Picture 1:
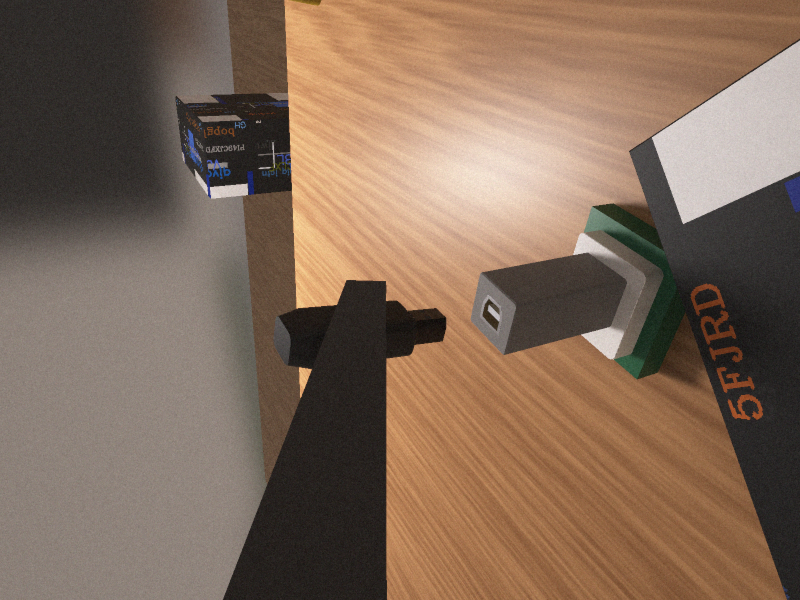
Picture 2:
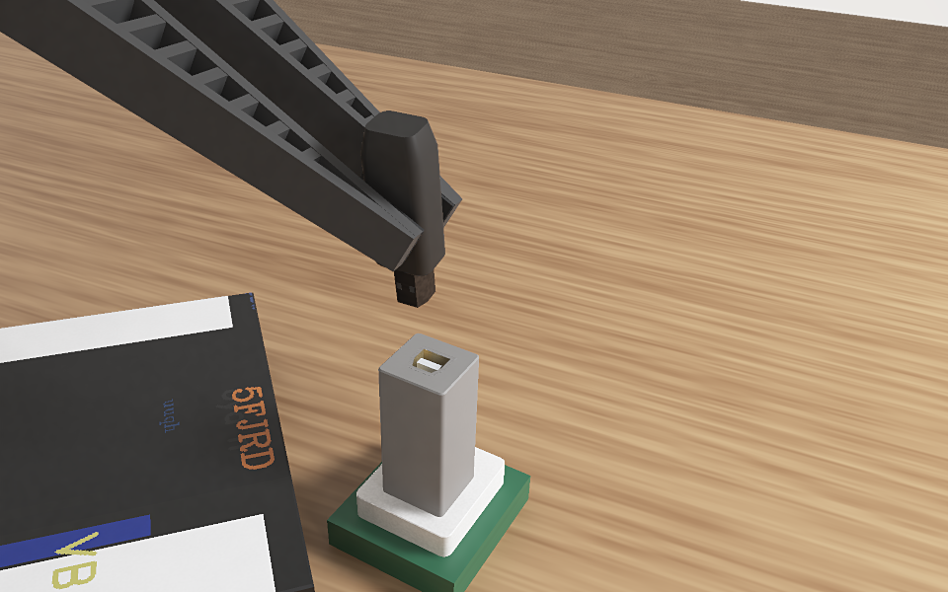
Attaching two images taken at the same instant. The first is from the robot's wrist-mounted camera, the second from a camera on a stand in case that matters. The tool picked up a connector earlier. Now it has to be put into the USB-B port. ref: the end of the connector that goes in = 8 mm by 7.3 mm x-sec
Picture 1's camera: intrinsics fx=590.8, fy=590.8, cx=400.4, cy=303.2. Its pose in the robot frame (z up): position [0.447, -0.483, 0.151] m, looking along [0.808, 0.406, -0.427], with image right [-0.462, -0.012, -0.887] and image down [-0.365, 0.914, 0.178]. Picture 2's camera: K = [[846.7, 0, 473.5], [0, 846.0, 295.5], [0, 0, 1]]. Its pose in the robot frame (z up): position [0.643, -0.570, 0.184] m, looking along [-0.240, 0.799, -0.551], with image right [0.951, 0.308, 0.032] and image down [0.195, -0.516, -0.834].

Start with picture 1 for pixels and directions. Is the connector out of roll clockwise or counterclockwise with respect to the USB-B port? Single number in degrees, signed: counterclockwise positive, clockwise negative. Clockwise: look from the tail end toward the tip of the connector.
+4
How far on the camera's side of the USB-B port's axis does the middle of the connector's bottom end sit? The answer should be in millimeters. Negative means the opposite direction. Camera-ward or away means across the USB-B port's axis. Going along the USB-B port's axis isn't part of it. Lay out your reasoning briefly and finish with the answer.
Picture 1: tip at [439, 323], USB-B port at [491, 313]
Picture 2: tip at [414, 296], USB-B port at [429, 361]
Let g be the gap along the axis, d the offset away from picture 1's camera, and s the offset downward in picture 1
s ≈ -0.6 mm
In picture 1 it looks 15.5 mm out along the axis: 0.83 g + 0.55 d = 15.5
In picture 2 it looks -3.7 mm across the axis (right is positive): 0.99 d - 0.16 s = -3.7
Solving: g = 21.2 mm, d = -3.8 mm
So: +3.8
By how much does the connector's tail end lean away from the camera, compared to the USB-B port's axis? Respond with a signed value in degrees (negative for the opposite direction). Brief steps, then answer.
If it were straight, the connector would be seen about 62° from end-on
It's seen about 57° from end-on
Its tail end leans 62 - 57 = 5° toward the camera, so its tip points away from the camera
So: -5
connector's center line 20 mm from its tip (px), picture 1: [378, 330]
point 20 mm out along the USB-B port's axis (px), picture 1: [436, 326]
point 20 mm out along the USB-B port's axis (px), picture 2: [429, 298]
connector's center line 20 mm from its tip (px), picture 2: [407, 230]
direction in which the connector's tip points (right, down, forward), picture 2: [0.03, 0.77, 0.64]
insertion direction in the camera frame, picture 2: [-0.03, 0.83, 0.55]
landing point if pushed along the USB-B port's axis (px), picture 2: [415, 364]
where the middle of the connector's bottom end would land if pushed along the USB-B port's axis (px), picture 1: [498, 310]
